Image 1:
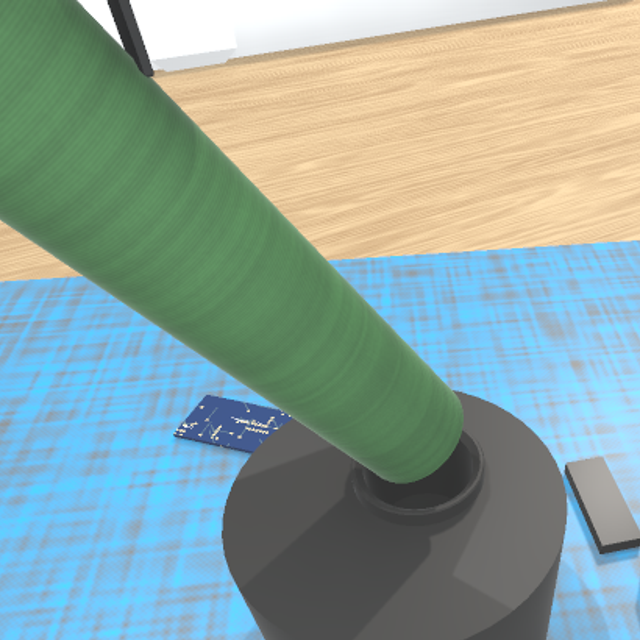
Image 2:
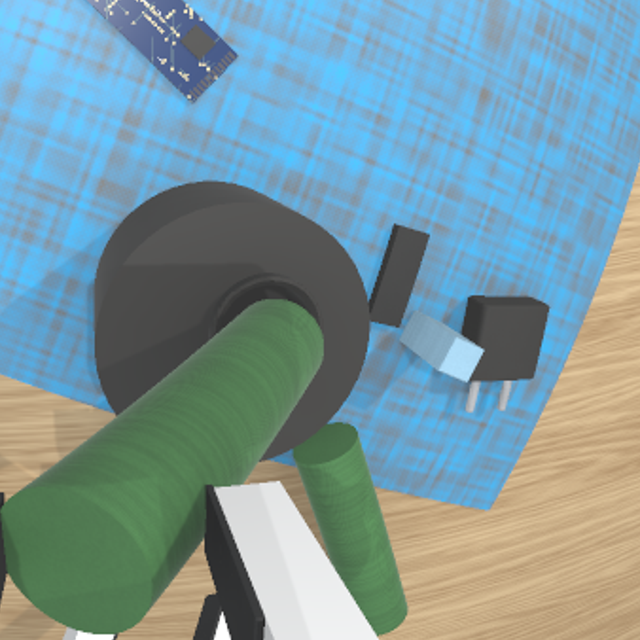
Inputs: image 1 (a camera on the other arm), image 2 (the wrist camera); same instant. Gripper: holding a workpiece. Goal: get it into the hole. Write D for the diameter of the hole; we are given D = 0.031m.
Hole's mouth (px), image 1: (417, 461)
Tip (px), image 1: (413, 431)
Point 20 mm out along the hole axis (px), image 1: (412, 408)
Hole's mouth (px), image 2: (268, 333)
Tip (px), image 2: (276, 345)
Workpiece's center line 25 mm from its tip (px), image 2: (251, 374)
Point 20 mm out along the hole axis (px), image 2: (284, 354)
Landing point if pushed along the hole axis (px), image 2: (267, 333)
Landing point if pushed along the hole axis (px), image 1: (416, 461)
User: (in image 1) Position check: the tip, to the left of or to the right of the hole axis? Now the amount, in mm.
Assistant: 0 mm
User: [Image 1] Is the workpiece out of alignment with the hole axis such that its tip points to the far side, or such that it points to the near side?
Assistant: Far side
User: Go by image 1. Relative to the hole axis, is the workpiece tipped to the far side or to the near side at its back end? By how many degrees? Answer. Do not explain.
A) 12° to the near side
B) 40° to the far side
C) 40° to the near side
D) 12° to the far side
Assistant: A
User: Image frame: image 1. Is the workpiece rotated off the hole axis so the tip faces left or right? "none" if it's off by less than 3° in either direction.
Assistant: Right
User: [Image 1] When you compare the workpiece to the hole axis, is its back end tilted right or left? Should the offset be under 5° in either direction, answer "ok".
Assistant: Left
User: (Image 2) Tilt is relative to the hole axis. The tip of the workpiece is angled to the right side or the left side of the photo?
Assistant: It is angled to the right side.
